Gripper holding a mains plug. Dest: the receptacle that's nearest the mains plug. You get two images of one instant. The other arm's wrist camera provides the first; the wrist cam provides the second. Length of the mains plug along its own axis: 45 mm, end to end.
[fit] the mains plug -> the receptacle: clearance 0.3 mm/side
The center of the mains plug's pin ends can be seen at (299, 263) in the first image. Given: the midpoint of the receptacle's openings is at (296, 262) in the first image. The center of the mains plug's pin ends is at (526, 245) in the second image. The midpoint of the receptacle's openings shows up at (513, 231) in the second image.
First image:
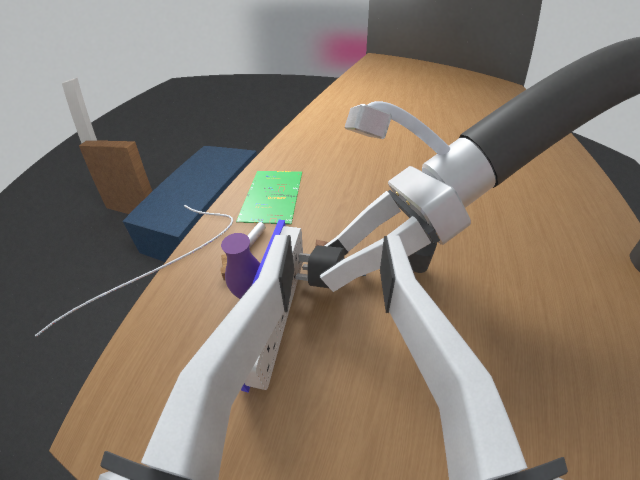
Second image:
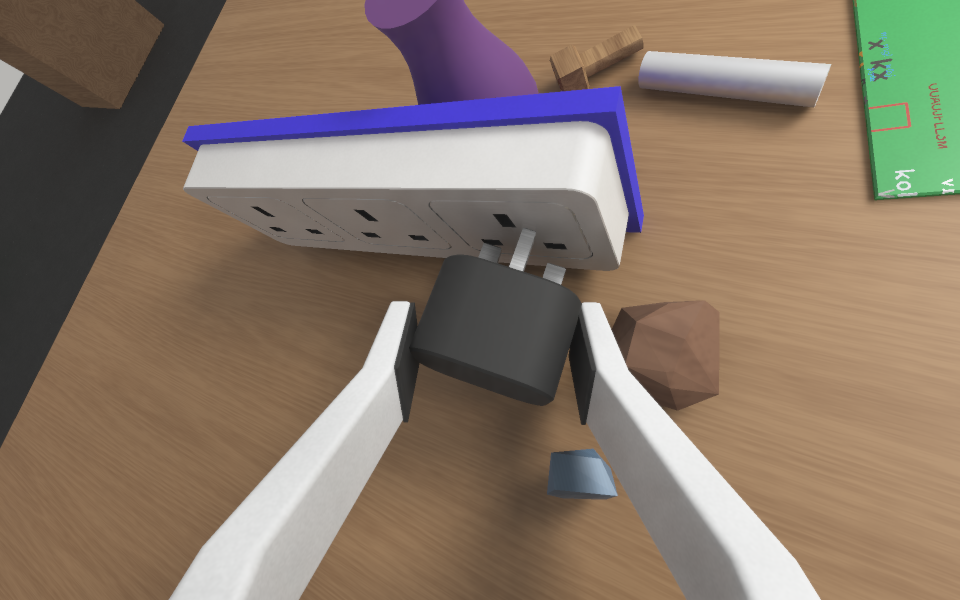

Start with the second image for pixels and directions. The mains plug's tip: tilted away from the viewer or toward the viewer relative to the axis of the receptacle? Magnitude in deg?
Away, 4°
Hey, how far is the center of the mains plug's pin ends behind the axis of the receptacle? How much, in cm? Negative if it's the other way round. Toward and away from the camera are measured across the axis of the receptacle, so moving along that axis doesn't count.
+0.31
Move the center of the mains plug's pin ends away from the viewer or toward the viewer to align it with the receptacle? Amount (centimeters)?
Toward, 0.31 cm
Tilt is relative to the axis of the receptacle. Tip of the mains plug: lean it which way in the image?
Left
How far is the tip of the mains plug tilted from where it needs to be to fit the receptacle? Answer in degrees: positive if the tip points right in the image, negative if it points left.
+6°
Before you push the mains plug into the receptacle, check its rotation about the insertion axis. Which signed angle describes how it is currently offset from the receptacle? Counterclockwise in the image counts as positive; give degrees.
-22°
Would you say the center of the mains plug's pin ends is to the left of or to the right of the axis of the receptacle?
Right
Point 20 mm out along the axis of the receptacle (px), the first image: (315, 265)
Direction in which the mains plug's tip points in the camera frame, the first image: [-0.97, -0.10, 0.22]
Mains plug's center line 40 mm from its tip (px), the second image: (484, 365)
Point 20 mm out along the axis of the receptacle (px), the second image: (498, 293)
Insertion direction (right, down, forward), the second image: [0.23, -0.95, 0.21]
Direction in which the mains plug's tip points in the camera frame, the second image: [0.33, -0.91, 0.27]
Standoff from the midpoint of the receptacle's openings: 0.21 cm
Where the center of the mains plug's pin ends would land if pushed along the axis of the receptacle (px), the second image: (528, 238)
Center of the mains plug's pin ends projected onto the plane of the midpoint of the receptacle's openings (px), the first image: (297, 263)
